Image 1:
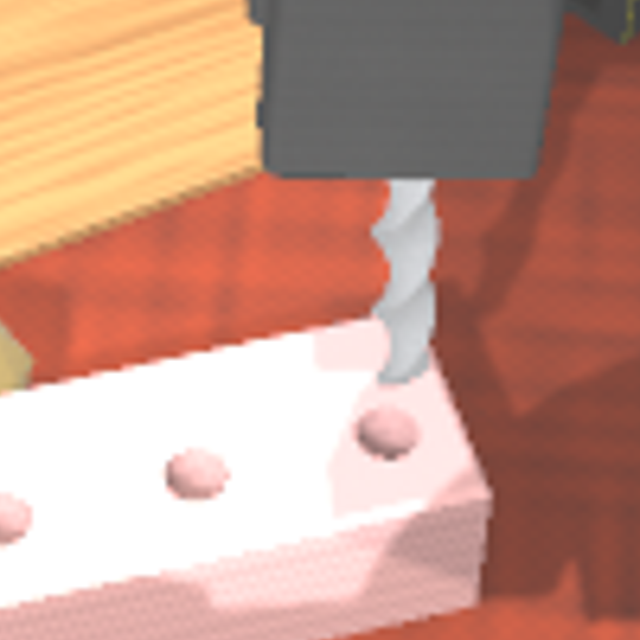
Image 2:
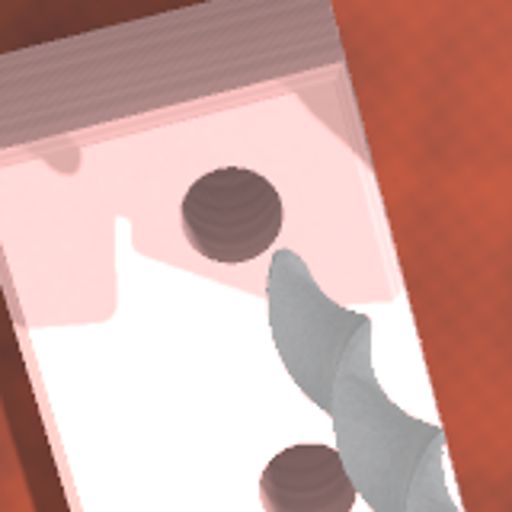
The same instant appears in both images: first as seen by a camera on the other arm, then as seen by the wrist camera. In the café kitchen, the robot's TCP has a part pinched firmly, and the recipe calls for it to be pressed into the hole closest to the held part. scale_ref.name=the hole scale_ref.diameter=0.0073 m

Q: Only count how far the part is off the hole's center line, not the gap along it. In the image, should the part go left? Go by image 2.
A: Yes
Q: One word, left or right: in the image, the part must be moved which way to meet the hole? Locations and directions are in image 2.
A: left
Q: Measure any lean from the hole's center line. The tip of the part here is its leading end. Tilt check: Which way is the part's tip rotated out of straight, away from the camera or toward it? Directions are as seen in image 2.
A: The tip is rotated 5.2° toward the camera.
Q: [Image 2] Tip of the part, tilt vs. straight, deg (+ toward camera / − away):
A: 5.2°
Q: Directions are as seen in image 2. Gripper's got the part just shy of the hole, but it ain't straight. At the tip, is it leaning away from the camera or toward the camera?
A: Toward
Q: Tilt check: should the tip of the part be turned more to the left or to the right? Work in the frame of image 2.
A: right
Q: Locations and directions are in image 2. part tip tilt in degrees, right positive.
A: -10.6
